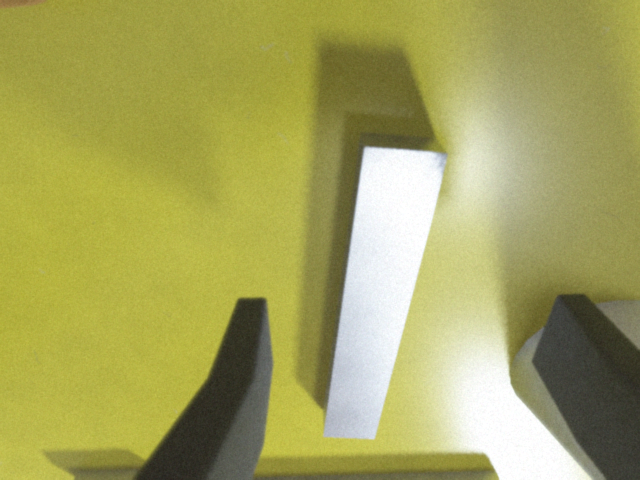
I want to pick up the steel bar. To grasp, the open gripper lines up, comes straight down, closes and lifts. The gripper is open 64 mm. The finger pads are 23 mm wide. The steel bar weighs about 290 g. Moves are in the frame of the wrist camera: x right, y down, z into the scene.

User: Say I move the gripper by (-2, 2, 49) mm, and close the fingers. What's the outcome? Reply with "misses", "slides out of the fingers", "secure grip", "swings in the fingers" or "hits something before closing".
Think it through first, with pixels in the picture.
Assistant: Open fingertips: (281, 308) and (462, 306)
Their height above the table: 8 mm
Way in: clear.
The fingers overlap it by 5 mm from their tips.
Width at the pads: 23 mm
Once gripped, the pads press on it head-on.
Weight: about 290 g
Center of mass: (368, 316), 6 mm horizontally from the middle of where it's gripped
The pads can hold that.
Answer: secure grip

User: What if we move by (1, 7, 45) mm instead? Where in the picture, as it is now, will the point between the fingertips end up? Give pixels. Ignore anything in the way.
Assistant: (382, 324)

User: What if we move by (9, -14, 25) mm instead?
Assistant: (418, 267)

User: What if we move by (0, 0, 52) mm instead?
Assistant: (376, 300)

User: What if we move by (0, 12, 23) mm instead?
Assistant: (391, 356)

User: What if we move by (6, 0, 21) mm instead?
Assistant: (411, 315)

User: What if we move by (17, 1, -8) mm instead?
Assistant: (495, 347)

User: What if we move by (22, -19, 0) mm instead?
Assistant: (498, 253)
